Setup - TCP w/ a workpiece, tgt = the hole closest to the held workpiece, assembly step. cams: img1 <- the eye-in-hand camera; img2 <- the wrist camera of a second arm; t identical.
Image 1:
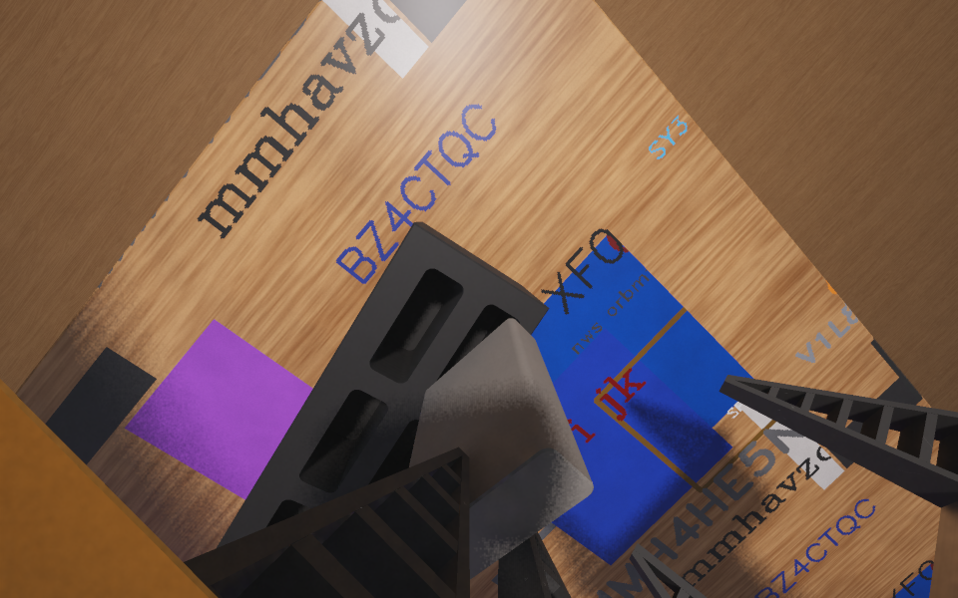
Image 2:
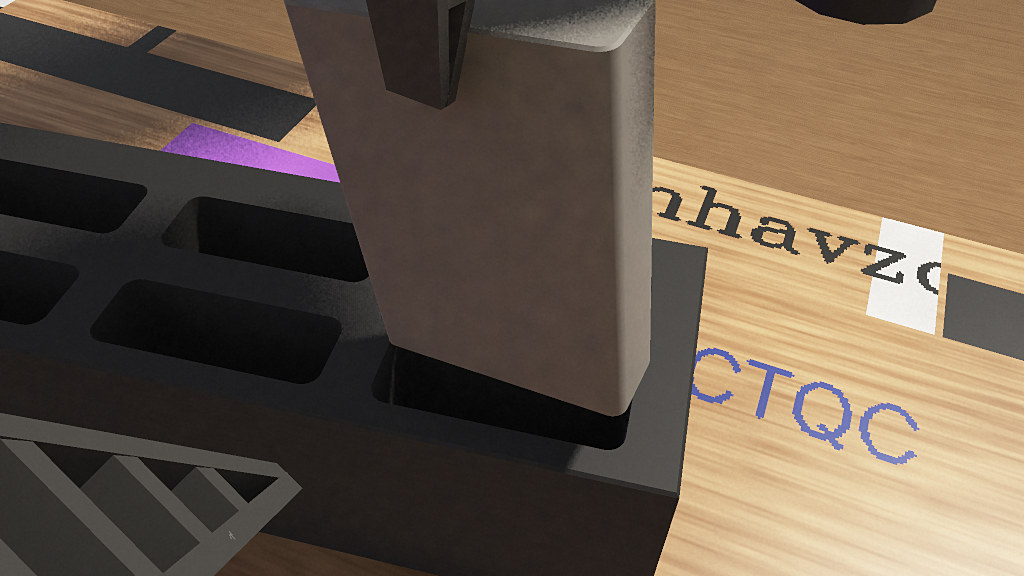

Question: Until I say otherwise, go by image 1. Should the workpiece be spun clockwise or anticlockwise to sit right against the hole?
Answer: anticlockwise
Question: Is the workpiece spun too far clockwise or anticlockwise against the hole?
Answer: clockwise
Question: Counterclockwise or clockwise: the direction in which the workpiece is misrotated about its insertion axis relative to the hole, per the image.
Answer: clockwise
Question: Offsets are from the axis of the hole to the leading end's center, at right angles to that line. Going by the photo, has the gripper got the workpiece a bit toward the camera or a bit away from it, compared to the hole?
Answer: A bit toward the camera, 2 mm.
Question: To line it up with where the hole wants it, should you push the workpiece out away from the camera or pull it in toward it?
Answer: Push out
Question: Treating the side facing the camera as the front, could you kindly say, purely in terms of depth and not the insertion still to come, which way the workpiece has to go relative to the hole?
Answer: Toward the back
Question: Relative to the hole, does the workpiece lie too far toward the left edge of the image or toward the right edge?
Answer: It lies too far toward the right edge.
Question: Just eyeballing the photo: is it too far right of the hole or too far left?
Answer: It's too far right.
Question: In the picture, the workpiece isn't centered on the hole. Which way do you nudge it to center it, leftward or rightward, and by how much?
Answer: Leftward, 1 mm
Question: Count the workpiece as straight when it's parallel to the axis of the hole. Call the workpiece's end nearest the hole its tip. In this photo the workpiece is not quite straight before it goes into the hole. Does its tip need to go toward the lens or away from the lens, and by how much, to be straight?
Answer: Away from the lens, 5°
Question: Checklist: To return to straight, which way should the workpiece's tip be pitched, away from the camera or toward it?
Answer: The tip should be pitched 5° away from the camera.
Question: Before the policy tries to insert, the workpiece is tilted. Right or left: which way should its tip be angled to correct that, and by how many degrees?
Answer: Left, 5 degrees
